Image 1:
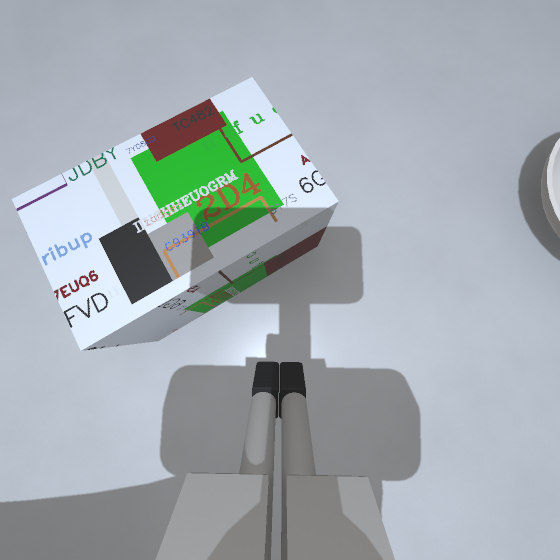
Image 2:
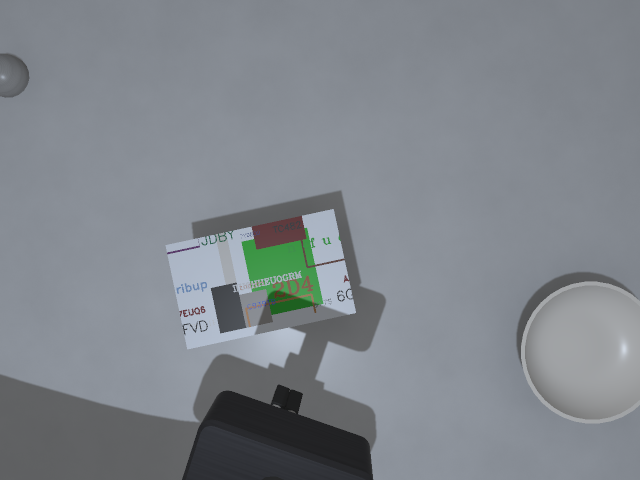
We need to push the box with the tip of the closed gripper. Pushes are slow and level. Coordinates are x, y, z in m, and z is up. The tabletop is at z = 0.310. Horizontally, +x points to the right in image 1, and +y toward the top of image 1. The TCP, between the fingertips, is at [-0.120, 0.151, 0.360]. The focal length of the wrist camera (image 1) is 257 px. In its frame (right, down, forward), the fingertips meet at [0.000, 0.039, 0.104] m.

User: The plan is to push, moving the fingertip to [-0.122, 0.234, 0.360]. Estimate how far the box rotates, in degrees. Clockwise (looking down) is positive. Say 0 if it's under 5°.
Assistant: -27
